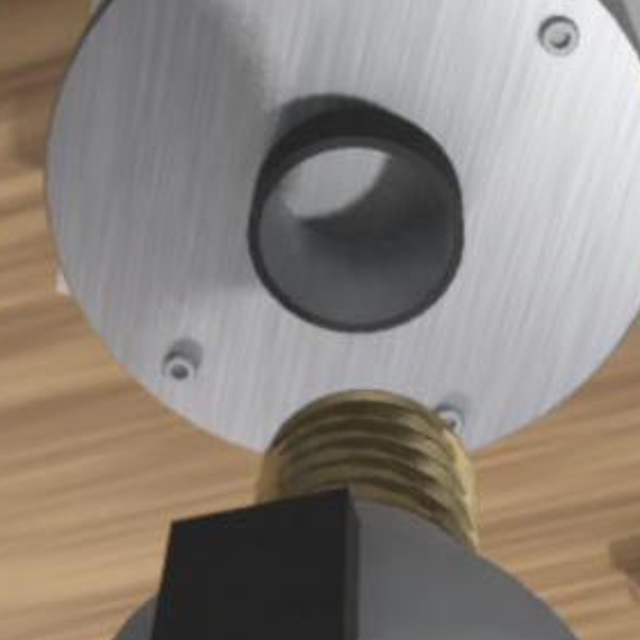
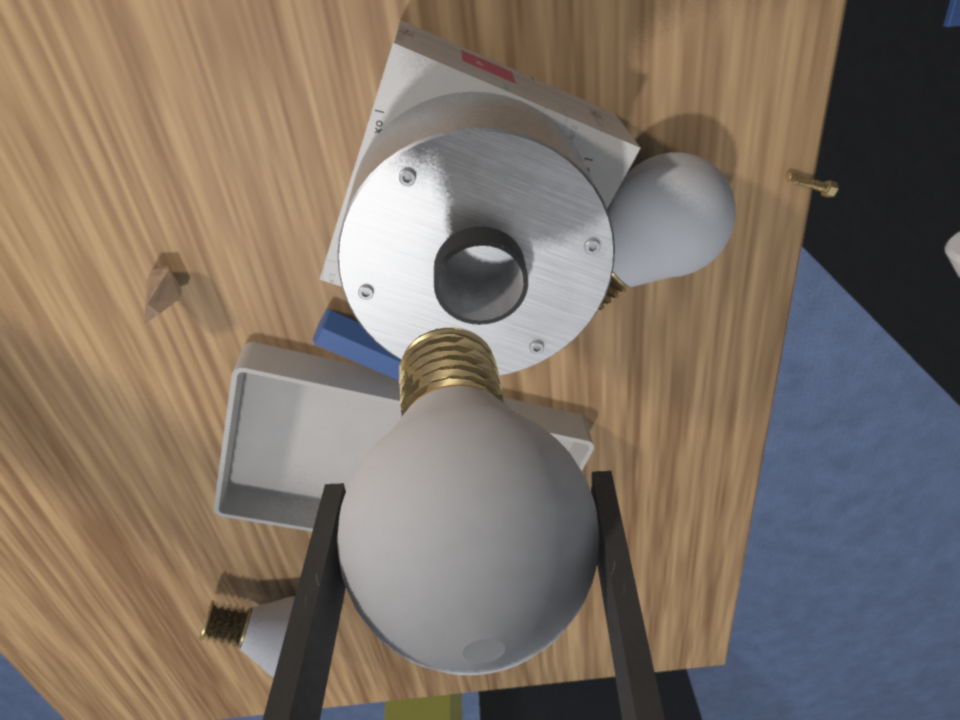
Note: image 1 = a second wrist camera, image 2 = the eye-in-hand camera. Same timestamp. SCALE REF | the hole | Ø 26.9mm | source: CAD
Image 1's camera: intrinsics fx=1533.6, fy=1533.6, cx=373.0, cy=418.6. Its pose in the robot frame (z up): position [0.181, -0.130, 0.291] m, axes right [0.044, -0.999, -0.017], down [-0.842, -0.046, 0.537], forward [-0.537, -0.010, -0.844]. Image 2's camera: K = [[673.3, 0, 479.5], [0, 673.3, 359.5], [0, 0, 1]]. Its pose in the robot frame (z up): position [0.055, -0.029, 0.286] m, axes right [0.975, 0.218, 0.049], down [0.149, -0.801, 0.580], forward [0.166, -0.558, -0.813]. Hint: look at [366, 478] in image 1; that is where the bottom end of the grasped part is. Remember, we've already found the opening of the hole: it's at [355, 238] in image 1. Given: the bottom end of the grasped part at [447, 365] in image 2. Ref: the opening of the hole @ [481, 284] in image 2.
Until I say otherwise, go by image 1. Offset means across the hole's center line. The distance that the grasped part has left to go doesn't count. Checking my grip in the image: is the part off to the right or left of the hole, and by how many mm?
Right, 3 mm
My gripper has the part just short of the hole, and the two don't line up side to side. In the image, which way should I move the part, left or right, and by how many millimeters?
Left, 3 mm
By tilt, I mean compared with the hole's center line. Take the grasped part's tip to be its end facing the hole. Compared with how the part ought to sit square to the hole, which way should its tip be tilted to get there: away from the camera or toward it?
Toward it
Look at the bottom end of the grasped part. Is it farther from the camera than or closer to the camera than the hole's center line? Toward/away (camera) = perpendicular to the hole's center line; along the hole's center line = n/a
Farther
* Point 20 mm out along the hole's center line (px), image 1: [351, 307]
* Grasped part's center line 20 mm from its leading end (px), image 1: [360, 574]
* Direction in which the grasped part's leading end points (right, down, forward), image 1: [0.03, -0.48, 0.88]
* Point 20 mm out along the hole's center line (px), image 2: [484, 317]
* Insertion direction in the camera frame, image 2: [-0.05, -0.58, 0.81]
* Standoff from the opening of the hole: 43 mm
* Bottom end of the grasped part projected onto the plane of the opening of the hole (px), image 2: [446, 286]
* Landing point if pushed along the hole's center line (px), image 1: [372, 308]
